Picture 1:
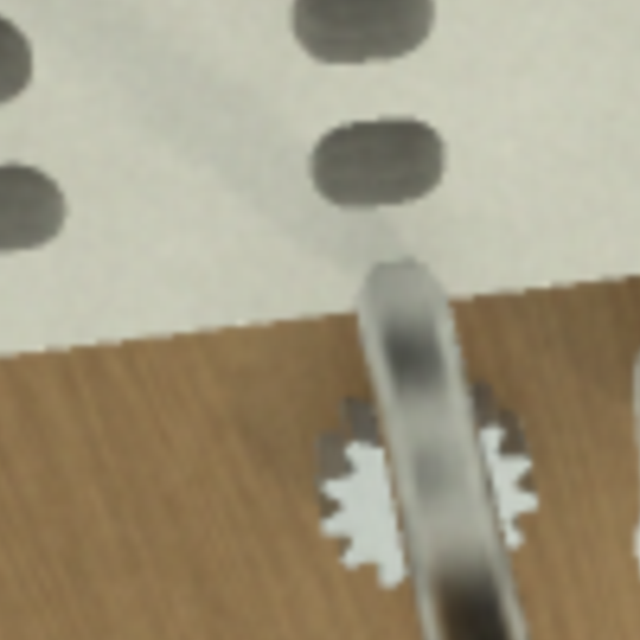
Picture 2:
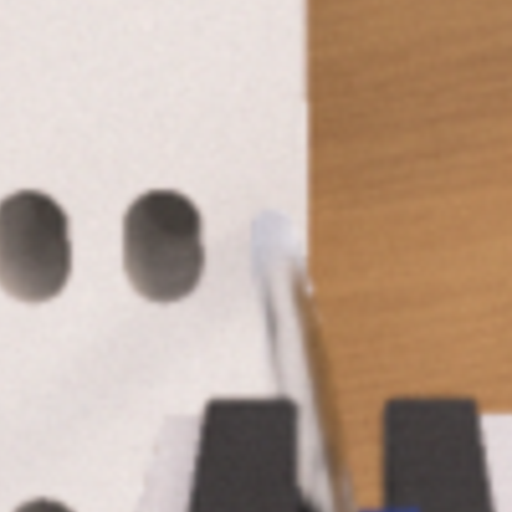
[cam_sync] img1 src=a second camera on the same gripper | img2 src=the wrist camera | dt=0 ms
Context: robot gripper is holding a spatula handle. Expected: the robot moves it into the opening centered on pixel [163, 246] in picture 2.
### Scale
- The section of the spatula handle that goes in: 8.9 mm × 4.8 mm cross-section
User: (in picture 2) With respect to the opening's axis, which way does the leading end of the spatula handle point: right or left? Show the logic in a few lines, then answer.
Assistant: Leading end at (271, 240)
50 mm back along its center line: (296, 369)
If it were straight, that would be at (271, 372)
The difference has a component of 25.5 px right
At about 12.3 px/mm, that's 25.5 / 12.3 = 2.1 mm
Its back end leans asin(2.1 / 50) = 2° that way, so its leading end points left
Final answer: left
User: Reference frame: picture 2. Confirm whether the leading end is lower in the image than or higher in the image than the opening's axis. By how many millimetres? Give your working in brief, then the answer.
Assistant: Leading end at (271, 240), opening at (163, 246)
Gap along the axis ≈ 0.2 mm
Pushed straight in, it lands at (271, 240)
Its miss has a component of 6.0 px up in the image
Scale that way ≈ 8.94 px/mm
Offset = 6.0 / 8.94 = 0.7 mm
Final answer: 0.7 mm higher
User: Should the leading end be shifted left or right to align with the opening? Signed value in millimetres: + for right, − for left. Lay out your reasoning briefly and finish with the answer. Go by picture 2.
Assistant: Leading end at (271, 240), opening at (163, 246)
Gap along the axis ≈ 0.2 mm
Pushed straight in, it lands at (271, 240)
Its miss has a component of 108.5 px right
Scale that way ≈ 9.18 px/mm
Offset = 108.5 / 9.18 = 11.8 mm
Final answer: -11.8
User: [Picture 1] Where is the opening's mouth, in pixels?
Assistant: (378, 163)
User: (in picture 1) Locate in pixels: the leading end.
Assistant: (395, 273)
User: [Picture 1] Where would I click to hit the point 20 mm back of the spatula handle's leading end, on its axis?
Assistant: (422, 398)
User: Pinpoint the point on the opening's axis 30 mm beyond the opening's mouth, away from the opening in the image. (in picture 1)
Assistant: (417, 341)
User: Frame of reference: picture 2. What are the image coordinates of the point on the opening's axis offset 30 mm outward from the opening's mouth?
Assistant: (143, 317)
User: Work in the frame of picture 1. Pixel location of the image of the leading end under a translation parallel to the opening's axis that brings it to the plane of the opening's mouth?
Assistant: (395, 272)
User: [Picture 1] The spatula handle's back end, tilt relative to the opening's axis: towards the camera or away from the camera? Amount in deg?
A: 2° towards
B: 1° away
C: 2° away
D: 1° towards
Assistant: C
